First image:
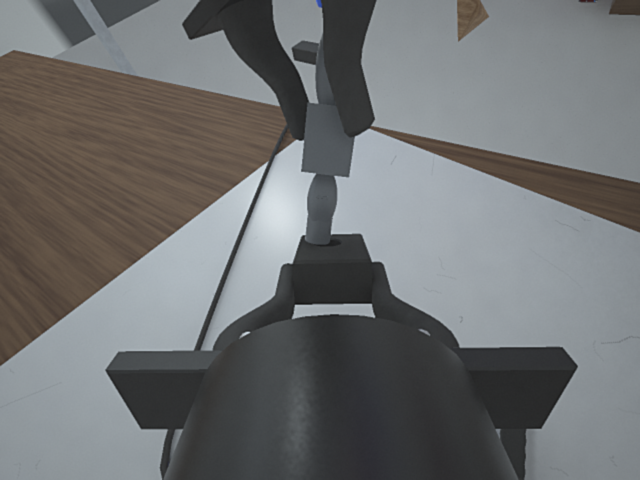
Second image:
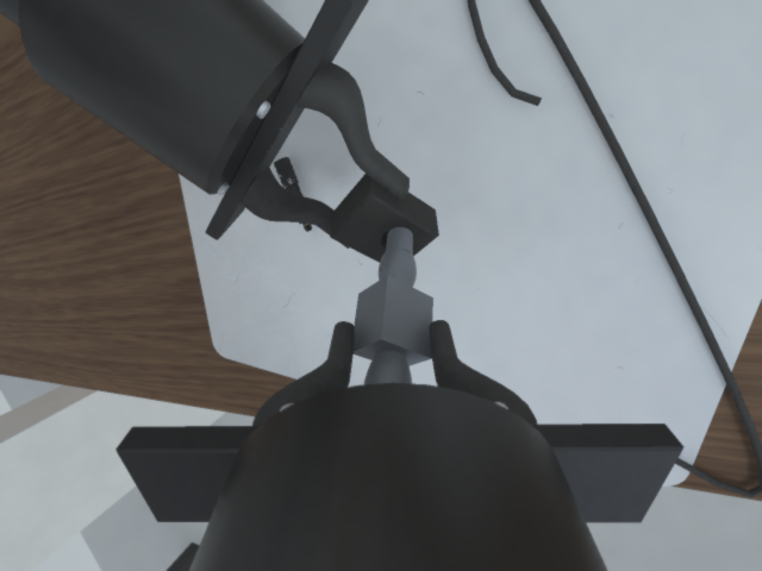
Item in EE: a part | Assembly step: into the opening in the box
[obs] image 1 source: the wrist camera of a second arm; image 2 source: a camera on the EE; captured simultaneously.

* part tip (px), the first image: [317, 240]
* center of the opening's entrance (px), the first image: [327, 242]
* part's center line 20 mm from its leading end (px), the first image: [323, 189]
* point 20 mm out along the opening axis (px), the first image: [326, 190]
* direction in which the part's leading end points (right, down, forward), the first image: [-0.12, 0.95, 0.29]
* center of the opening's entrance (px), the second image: [394, 240]
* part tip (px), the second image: [400, 235]
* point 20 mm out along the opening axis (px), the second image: [396, 280]
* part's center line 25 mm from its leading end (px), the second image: [395, 292]
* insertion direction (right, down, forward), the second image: [0.00, -0.78, 0.62]
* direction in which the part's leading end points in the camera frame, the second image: [0.09, -0.85, 0.52]
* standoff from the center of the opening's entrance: 1 mm
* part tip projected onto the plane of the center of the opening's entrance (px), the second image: [400, 233]
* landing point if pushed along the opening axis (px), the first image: [317, 242]

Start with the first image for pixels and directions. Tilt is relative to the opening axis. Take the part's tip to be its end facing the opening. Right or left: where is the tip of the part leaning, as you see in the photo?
left

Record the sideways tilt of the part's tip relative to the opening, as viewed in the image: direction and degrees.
Left, 9°
